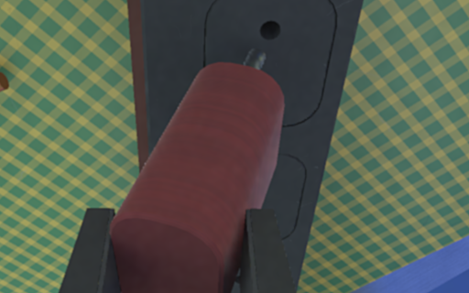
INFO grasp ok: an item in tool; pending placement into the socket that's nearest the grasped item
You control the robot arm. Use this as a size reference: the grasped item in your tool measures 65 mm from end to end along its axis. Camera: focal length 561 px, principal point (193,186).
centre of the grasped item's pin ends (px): (254,86)
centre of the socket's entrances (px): (266,64)
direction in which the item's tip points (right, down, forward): [0.33, -0.69, 0.65]
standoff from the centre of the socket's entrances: 0.23 cm
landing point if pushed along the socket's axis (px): (254,81)

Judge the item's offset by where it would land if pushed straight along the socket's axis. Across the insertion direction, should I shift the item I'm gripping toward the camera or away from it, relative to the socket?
I should shift it toward the camera.

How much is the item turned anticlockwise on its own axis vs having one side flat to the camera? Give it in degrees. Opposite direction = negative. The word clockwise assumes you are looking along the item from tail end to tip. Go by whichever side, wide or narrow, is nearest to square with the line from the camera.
16

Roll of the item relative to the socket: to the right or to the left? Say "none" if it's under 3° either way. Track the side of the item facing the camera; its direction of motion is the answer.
none
